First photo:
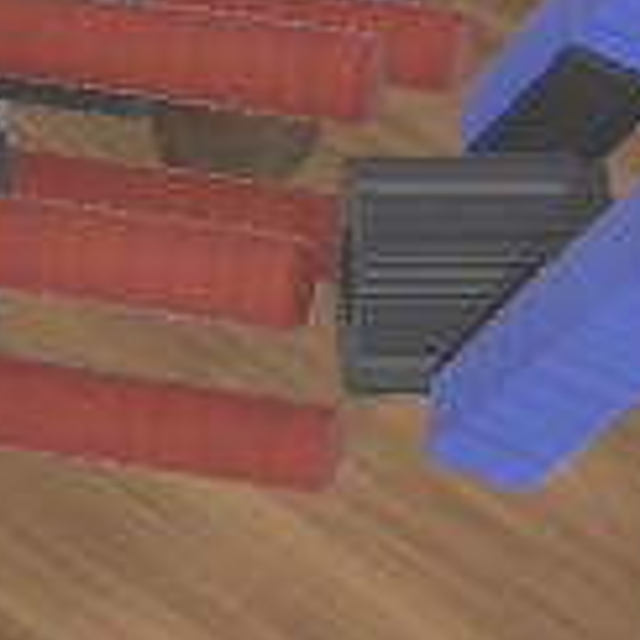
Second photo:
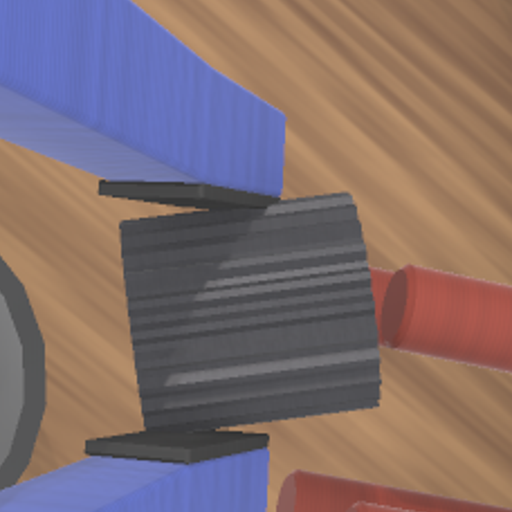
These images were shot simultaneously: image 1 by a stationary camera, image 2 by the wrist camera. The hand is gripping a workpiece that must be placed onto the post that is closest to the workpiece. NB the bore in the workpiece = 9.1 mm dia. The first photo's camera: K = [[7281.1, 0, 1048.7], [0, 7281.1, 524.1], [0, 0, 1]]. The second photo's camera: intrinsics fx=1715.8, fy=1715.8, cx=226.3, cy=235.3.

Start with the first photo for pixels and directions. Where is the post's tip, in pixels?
(305, 286)
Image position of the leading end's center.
(347, 275)
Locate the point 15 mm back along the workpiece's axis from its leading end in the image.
(514, 275)
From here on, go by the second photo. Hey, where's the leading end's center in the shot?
(362, 299)
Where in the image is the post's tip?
(394, 305)
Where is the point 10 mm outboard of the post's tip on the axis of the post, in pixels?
(300, 285)
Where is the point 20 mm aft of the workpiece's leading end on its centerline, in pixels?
(162, 325)
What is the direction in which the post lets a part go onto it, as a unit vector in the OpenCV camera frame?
[0.96, 0.20, 0.21]
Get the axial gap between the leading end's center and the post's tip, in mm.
4.1 mm
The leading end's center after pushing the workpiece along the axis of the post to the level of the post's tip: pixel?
(401, 307)
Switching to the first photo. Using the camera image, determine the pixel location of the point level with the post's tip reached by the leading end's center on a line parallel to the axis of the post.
(302, 269)
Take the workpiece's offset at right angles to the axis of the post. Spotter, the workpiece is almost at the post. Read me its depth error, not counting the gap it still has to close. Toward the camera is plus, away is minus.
+1.8 mm
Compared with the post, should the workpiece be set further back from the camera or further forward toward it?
Further back
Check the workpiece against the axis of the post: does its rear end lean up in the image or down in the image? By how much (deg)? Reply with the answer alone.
up, 8.4°
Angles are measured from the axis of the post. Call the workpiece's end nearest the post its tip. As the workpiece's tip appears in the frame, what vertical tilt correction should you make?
Tip tilted up
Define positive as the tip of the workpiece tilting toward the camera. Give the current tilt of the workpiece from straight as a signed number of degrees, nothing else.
20.4
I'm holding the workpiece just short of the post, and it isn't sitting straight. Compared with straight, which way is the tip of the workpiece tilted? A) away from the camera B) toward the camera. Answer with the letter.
B
